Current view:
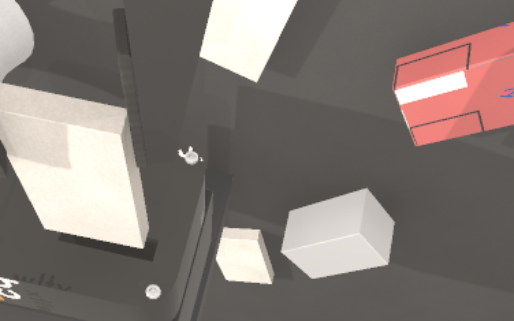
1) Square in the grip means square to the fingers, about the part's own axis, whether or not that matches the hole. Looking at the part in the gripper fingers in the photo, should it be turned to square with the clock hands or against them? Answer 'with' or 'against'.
against
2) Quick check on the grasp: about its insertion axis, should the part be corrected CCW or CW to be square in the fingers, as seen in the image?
CCW
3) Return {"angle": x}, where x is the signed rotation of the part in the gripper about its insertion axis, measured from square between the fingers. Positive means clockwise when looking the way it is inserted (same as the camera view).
{"angle": 19}
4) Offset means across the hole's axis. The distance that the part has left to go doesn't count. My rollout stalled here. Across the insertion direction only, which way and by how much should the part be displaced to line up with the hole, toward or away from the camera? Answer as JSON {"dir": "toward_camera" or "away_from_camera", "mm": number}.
{"dir": "away_from_camera", "mm": 0.8}
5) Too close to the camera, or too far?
Too close.
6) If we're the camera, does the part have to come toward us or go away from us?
away from us
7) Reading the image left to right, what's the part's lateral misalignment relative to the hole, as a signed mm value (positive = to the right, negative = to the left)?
-2.0 mm
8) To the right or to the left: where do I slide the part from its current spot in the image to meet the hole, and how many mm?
To the right, 2.0 mm
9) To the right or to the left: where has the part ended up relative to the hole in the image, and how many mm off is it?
To the left, 2.0 mm
